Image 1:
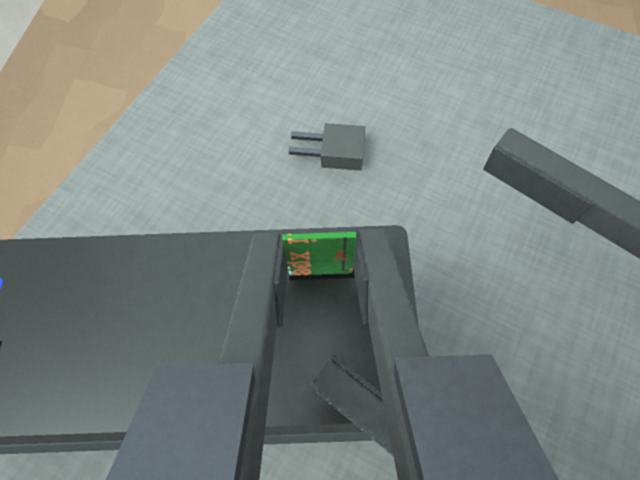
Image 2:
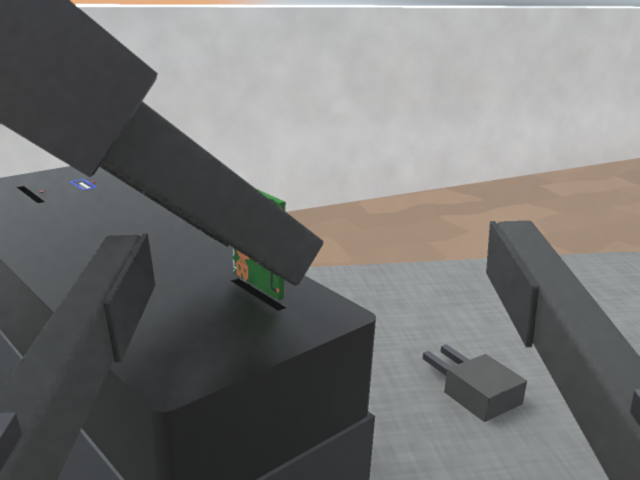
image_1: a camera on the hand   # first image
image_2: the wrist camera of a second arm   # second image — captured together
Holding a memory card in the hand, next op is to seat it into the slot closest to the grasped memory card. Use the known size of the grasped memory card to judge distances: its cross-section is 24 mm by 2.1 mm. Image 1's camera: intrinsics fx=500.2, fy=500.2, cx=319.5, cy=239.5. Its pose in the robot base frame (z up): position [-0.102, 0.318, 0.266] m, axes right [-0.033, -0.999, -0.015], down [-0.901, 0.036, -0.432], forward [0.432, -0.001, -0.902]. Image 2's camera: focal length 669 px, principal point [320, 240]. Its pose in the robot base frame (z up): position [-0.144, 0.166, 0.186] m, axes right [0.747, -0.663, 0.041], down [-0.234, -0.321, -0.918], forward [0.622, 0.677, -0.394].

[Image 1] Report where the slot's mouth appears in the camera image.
[322, 274]

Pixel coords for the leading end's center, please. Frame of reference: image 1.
[320, 271]

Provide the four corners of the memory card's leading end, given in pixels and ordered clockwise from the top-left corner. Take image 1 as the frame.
[289, 270], [351, 268], [352, 273], [289, 275]

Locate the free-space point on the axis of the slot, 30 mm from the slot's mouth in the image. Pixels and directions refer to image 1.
[321, 241]

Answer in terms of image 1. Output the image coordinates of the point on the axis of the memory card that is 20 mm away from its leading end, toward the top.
[319, 250]

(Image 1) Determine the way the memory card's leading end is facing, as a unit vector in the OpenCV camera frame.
[0.01, 0.43, 0.90]

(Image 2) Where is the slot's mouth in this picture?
[258, 293]

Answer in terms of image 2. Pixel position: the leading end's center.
[257, 285]

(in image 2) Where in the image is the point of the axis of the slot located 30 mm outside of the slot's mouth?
[258, 205]

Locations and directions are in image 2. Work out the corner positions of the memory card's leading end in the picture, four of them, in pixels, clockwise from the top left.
[233, 273], [238, 271], [283, 299], [278, 301]

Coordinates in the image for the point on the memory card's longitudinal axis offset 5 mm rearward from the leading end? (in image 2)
[257, 271]

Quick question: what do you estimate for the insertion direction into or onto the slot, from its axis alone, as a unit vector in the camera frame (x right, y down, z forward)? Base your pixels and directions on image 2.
[-0.04, 0.92, 0.39]

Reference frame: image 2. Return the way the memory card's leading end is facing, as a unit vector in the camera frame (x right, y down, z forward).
[-0.04, 0.92, 0.40]

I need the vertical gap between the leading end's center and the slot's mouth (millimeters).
2.5

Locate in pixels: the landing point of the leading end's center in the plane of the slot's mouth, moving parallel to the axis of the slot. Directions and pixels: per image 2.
[257, 292]

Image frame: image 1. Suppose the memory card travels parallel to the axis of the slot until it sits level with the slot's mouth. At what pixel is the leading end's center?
[320, 274]

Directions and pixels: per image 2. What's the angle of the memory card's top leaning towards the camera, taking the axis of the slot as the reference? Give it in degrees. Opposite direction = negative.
0

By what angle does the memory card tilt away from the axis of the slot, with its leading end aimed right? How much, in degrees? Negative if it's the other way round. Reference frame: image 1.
0
